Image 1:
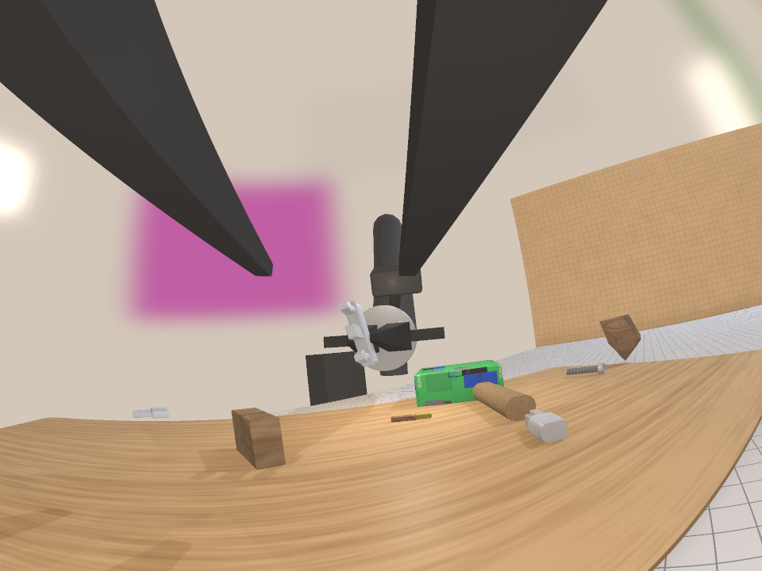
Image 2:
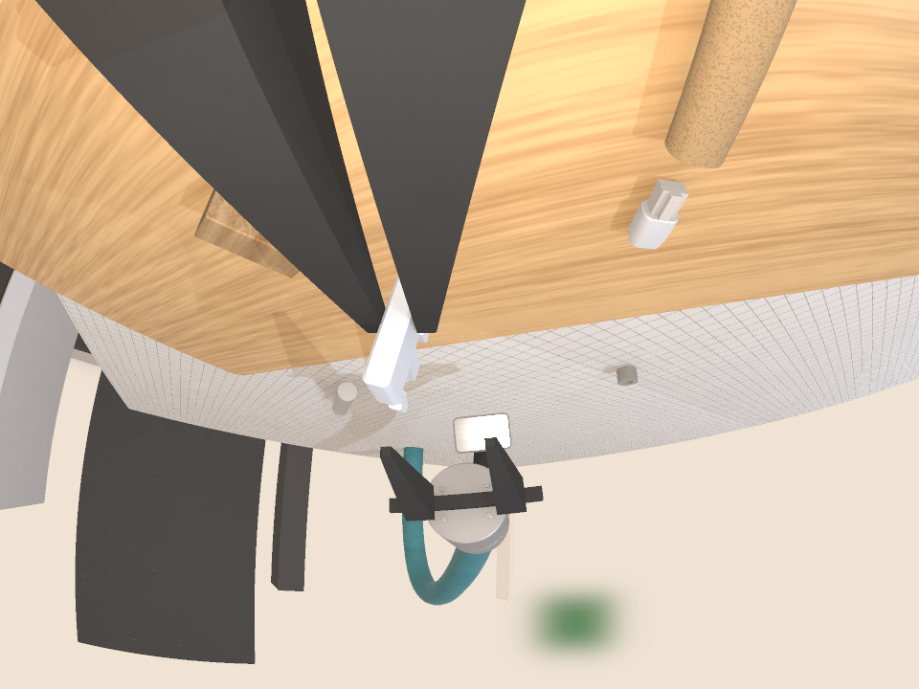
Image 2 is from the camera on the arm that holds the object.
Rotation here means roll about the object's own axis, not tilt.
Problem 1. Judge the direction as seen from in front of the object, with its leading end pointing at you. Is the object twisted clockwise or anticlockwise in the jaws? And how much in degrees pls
anticlockwise, 13°
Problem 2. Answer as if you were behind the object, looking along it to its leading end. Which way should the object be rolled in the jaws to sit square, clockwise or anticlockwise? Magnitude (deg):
anticlockwise, 13°
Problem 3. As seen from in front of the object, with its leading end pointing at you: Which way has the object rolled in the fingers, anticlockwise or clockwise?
anticlockwise
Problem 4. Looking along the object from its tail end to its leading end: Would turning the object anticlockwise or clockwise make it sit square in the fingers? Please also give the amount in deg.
anticlockwise, 13°
